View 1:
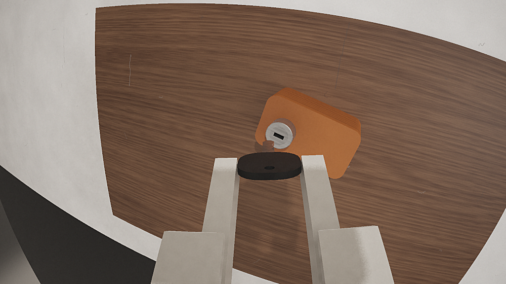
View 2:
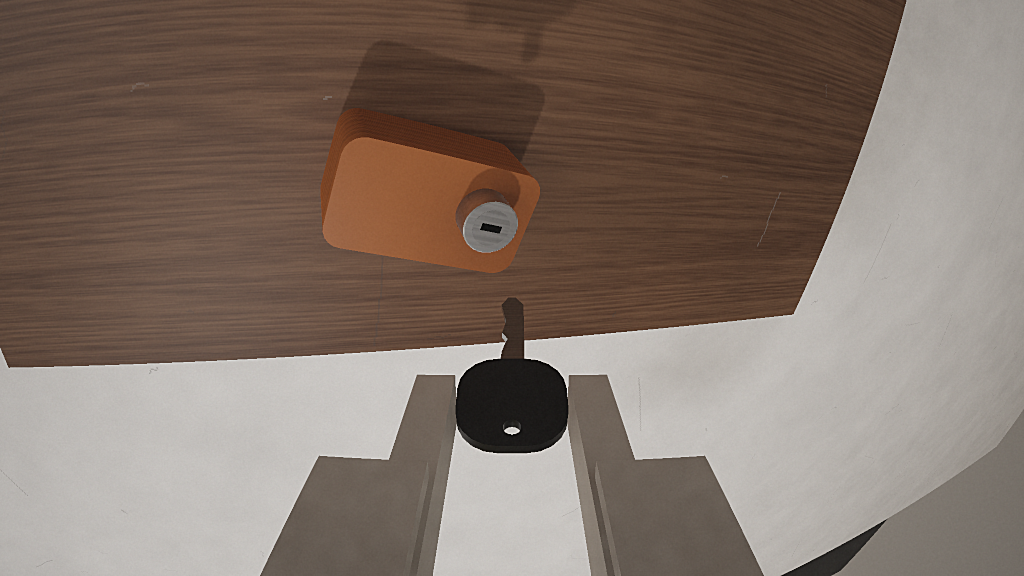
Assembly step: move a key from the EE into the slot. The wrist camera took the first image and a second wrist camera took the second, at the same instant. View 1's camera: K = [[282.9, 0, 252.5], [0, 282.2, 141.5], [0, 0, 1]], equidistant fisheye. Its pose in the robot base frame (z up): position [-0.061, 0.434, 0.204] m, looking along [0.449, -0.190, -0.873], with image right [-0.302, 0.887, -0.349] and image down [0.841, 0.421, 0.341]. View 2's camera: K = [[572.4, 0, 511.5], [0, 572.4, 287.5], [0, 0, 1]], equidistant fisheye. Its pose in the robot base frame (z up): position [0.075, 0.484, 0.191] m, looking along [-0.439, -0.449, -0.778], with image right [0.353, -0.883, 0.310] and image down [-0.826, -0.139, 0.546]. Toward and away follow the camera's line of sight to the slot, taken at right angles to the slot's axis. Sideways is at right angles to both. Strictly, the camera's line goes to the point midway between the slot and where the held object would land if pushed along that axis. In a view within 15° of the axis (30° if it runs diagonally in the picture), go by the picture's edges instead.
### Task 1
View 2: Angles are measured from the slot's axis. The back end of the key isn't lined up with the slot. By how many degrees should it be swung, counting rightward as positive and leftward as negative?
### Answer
+19°
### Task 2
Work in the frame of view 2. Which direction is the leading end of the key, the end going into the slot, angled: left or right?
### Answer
right
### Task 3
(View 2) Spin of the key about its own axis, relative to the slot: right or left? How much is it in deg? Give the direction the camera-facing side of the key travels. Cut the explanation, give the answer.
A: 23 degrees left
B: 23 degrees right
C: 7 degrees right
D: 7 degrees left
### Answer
A
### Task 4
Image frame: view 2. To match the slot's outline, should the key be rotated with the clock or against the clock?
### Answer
with
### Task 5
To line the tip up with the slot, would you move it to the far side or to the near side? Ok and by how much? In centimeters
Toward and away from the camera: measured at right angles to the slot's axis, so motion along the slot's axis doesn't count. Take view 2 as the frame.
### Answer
near side, 0.5 cm
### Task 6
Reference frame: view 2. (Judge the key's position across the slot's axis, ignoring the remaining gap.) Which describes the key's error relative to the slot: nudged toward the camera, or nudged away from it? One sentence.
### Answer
It's nudged away from the camera.
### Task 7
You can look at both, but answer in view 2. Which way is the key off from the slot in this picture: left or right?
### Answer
left
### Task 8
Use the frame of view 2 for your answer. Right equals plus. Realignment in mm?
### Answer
5 mm
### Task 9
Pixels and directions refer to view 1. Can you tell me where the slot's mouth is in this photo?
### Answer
(278, 136)
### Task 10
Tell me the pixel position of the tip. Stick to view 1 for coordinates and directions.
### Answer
(268, 142)
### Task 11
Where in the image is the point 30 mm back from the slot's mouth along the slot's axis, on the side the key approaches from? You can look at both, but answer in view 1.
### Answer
(263, 154)
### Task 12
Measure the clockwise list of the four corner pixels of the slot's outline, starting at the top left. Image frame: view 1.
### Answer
(274, 132), (284, 136), (282, 139), (273, 135)
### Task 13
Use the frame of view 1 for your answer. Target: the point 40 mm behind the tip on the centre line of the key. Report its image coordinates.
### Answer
(269, 168)
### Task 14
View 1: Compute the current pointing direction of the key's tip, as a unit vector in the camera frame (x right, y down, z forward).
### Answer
[0.05, -0.26, 0.97]
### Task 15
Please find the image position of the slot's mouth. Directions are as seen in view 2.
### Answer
(491, 228)
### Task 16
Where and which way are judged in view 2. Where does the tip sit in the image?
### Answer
(511, 299)
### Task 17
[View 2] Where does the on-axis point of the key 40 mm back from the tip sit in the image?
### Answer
(511, 418)
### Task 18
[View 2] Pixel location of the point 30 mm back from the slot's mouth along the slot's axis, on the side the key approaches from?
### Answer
(522, 280)
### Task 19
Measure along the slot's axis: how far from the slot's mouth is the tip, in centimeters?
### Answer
2.9 cm
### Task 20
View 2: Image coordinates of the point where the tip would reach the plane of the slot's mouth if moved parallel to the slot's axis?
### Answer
(483, 248)
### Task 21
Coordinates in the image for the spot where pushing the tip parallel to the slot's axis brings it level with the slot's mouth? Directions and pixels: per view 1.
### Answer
(282, 126)
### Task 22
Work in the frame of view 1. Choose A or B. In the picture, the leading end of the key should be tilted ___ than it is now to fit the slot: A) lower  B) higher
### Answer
B
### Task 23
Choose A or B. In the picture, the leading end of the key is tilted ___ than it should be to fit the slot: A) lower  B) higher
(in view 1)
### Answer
A
